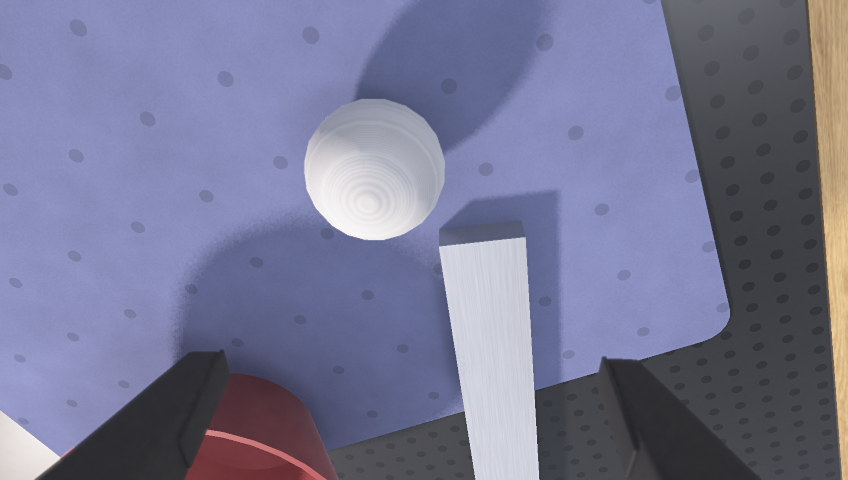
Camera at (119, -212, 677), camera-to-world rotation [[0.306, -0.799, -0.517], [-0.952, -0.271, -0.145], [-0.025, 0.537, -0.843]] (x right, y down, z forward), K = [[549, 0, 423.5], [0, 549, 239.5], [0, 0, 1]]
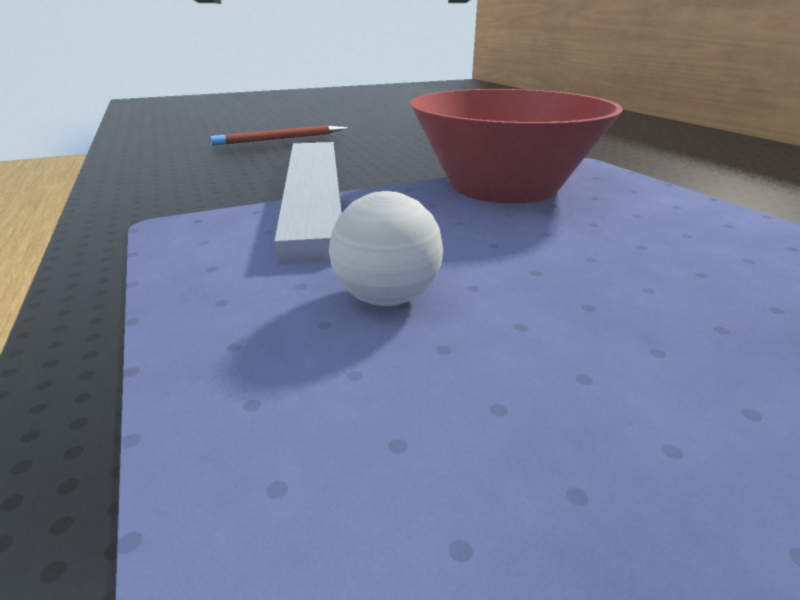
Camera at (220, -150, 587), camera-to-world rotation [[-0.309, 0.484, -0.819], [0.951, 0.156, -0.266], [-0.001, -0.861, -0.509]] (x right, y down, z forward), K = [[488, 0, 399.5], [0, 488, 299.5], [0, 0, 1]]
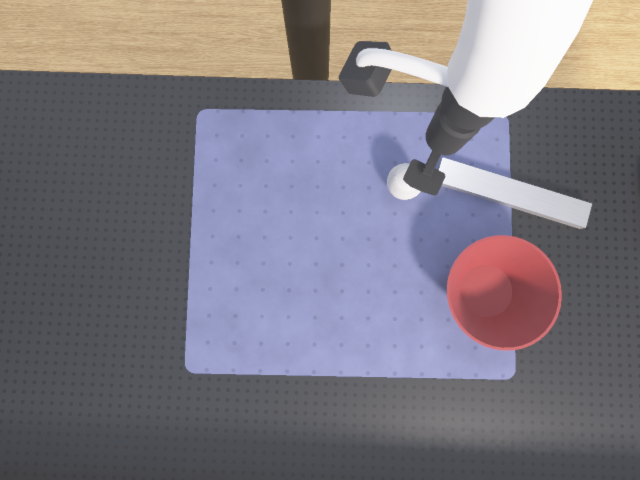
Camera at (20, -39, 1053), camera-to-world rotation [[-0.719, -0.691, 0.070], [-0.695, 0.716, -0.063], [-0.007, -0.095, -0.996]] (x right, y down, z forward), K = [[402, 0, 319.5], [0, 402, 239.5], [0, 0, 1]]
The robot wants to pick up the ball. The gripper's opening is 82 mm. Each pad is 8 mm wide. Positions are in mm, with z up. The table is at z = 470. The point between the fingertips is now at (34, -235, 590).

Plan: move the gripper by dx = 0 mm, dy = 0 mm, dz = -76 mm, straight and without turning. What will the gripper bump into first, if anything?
Nothing

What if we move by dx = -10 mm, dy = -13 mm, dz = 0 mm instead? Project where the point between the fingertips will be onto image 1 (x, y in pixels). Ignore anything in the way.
(454, 407)

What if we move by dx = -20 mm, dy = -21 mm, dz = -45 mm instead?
(462, 319)

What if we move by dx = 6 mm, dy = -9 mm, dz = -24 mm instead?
(455, 288)

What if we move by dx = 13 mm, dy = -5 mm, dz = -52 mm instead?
(447, 209)
